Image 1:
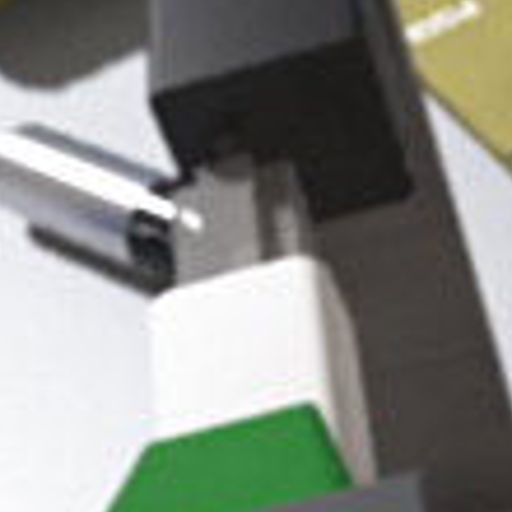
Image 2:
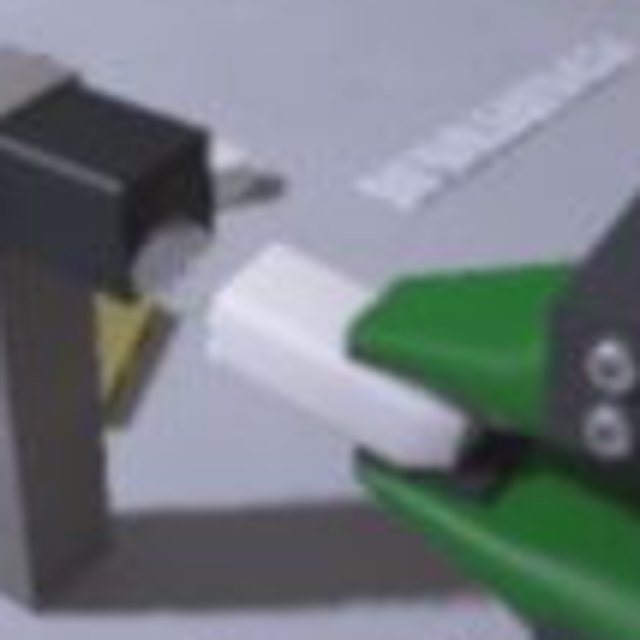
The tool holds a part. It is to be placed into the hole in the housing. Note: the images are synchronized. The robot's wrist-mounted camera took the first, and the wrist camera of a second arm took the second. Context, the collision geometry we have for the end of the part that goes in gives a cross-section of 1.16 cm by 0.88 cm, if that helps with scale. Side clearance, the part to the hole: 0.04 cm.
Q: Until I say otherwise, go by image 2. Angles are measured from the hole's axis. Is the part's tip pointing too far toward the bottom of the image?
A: No
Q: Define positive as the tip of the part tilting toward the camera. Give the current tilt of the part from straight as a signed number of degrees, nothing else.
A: 4
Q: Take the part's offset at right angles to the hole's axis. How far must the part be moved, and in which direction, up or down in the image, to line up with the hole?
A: 5 mm up
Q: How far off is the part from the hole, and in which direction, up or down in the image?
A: 5 mm down
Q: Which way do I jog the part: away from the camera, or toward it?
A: away
